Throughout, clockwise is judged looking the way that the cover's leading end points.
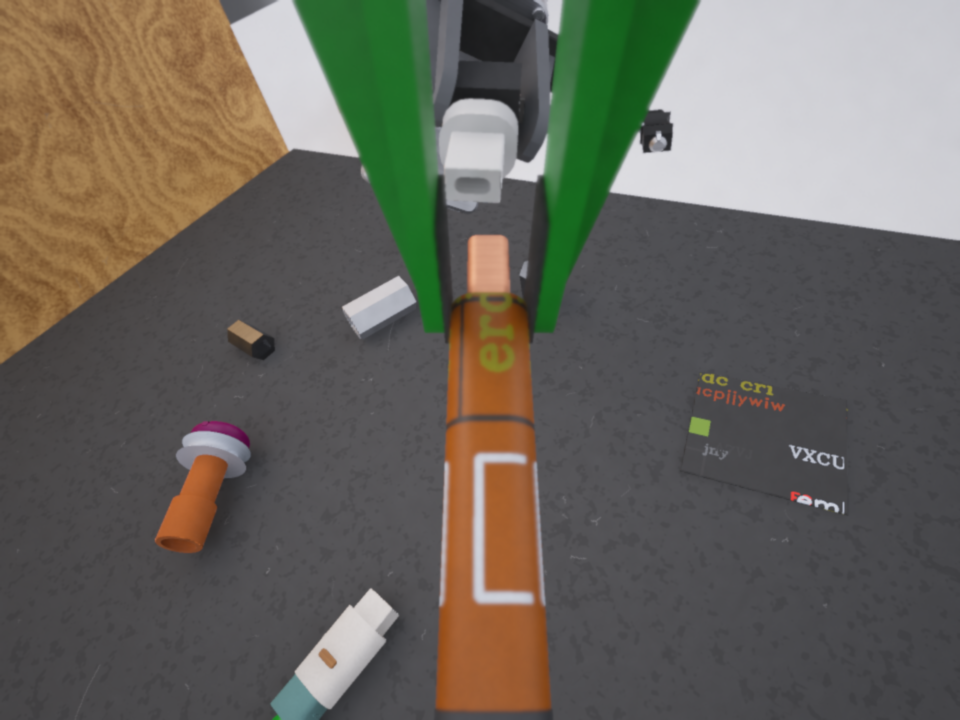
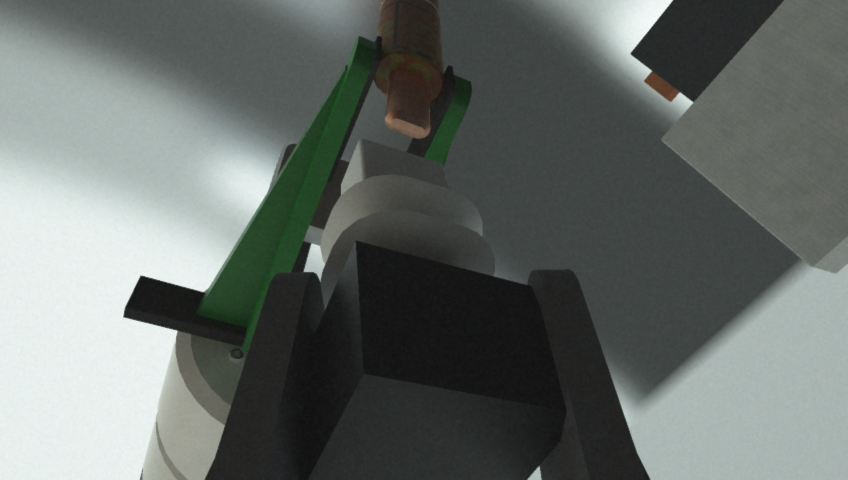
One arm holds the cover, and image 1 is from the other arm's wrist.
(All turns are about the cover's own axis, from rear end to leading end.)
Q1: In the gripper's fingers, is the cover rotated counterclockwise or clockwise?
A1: clockwise
